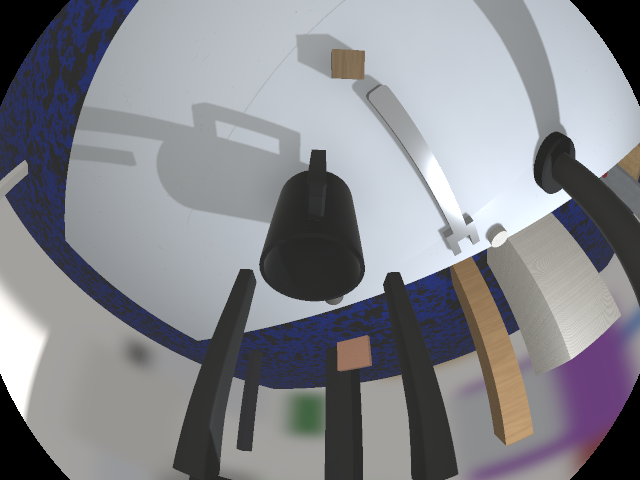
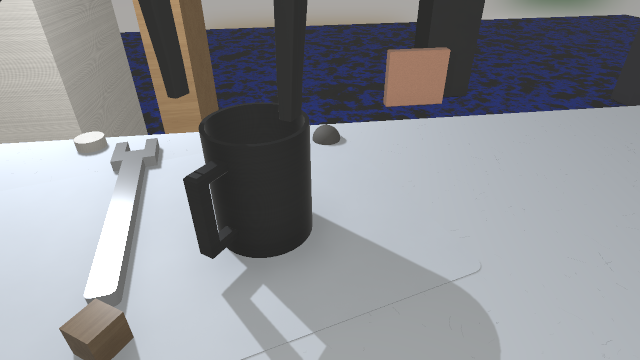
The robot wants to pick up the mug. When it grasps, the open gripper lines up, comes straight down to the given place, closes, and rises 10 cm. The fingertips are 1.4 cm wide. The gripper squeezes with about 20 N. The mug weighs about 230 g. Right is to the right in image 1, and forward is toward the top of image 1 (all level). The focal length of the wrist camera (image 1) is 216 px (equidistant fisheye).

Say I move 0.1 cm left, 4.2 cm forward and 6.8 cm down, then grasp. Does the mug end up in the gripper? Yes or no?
Yes

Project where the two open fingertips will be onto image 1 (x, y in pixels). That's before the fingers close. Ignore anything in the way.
(264, 171) and (374, 173)

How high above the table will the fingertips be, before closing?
4.6 cm

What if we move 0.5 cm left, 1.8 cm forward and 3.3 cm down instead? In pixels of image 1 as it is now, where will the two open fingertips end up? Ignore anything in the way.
(253, 223) and (374, 225)

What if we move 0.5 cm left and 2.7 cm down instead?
(257, 248) and (372, 250)

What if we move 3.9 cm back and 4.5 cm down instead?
(274, 264) and (366, 266)

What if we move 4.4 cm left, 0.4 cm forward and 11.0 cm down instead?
(240, 189) and (320, 188)

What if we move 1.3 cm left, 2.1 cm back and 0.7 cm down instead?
(246, 285) and (359, 289)

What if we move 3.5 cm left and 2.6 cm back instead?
(221, 294) and (330, 301)

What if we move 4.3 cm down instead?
(267, 233) and (374, 235)

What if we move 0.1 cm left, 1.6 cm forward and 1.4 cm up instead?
(242, 278) and (394, 281)
